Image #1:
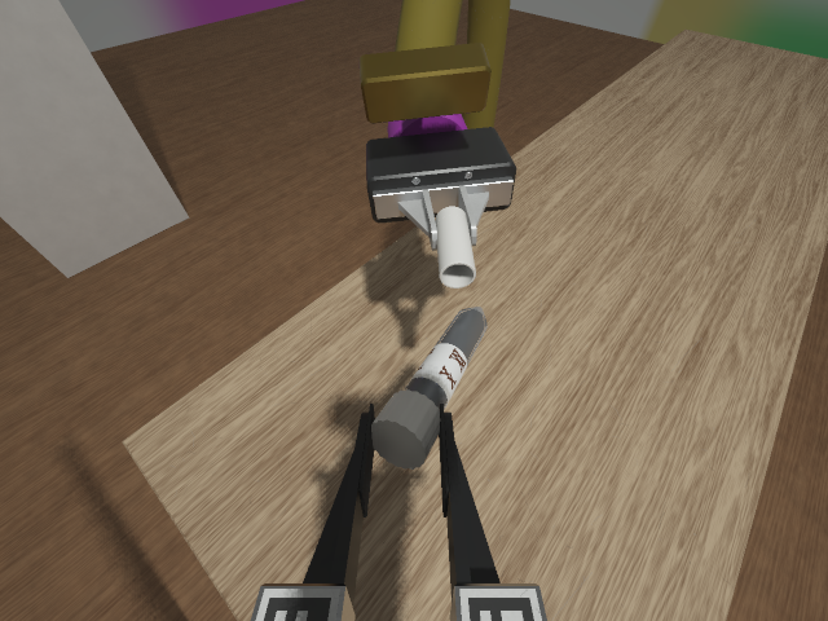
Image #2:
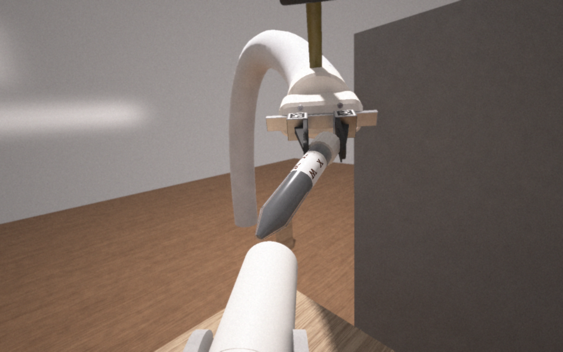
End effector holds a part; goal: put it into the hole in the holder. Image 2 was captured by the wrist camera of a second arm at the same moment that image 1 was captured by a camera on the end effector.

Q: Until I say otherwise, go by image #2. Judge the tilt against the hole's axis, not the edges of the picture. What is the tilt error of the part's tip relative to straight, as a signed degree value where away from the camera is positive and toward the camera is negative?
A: +27°
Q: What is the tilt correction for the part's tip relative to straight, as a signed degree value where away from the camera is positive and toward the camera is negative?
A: -27°
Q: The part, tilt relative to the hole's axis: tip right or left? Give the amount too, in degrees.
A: 17 deg left
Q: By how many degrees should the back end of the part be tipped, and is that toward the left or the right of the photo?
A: 17°, toward the left.
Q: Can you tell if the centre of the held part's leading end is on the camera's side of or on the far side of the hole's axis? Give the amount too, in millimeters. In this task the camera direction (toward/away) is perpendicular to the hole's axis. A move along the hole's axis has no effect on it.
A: 4.5 mm to the far side
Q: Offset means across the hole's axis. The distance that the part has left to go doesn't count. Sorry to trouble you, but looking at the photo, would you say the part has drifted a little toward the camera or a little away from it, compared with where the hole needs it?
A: away
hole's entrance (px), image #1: (457, 276)
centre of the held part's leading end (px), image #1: (479, 309)
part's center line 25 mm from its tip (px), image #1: (463, 335)
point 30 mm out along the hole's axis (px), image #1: (463, 320)
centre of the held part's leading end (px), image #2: (258, 238)
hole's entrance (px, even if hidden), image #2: (271, 264)
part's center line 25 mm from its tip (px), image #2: (284, 202)
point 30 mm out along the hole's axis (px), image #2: (279, 225)
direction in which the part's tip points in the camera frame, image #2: [-0.47, 0.56, -0.68]
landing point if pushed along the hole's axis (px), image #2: (247, 268)
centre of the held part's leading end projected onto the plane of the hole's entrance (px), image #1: (473, 278)
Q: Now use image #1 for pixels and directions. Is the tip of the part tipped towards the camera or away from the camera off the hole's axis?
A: away
